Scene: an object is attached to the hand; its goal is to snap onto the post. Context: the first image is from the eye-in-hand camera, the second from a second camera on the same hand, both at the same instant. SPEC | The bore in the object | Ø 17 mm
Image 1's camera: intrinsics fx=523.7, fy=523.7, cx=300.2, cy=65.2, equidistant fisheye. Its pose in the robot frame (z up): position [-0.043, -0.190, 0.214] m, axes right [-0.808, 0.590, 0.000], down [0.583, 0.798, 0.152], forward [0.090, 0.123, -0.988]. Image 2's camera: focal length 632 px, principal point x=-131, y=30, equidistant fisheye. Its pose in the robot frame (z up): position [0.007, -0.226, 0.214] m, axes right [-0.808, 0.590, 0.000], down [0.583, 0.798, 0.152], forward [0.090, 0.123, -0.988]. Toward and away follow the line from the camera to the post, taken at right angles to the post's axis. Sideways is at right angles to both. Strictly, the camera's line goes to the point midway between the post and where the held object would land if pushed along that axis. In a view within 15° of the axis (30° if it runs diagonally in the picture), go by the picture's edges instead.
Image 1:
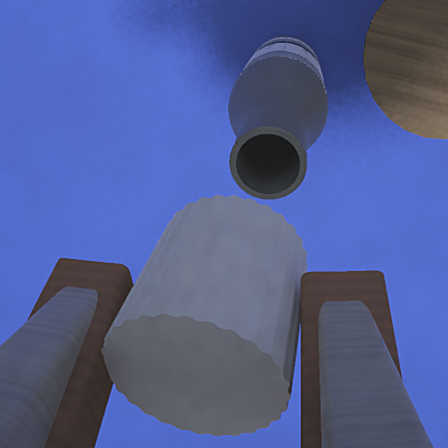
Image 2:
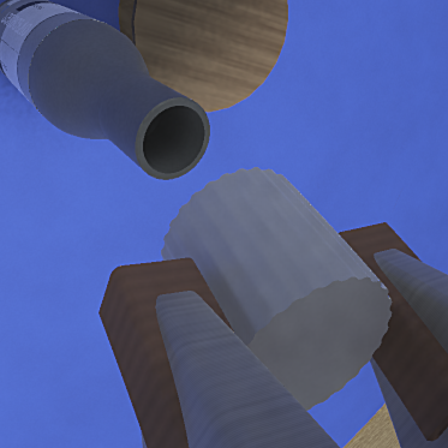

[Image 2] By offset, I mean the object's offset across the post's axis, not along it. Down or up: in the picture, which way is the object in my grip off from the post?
down

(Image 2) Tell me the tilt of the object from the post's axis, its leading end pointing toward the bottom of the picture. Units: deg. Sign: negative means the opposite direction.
-9

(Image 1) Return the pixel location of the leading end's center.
x=234, y=257

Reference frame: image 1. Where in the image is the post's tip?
x=267, y=164

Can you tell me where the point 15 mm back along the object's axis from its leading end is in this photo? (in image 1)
x=212, y=324

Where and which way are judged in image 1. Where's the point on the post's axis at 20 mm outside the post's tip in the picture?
x=260, y=205

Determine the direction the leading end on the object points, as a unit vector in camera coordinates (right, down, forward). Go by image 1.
[0.08, -0.28, 0.96]

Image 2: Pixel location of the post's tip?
x=174, y=140

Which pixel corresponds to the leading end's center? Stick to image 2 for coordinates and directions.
x=232, y=236

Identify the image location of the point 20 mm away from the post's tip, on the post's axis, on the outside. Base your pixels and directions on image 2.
x=229, y=180

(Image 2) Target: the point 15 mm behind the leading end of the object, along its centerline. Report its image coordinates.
x=276, y=301

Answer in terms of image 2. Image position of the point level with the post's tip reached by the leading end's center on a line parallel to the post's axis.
x=153, y=167

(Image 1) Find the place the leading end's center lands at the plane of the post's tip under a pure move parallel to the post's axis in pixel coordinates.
x=250, y=187

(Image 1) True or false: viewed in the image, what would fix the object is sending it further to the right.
True

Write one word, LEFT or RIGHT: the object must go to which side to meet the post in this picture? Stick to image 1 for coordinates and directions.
RIGHT
